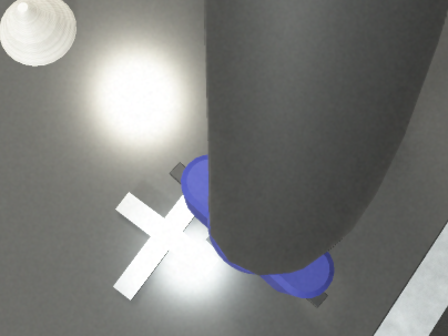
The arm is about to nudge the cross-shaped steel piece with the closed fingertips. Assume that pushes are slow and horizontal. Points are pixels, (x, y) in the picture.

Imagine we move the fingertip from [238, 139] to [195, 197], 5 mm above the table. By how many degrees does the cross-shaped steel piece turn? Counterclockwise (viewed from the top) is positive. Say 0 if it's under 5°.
0
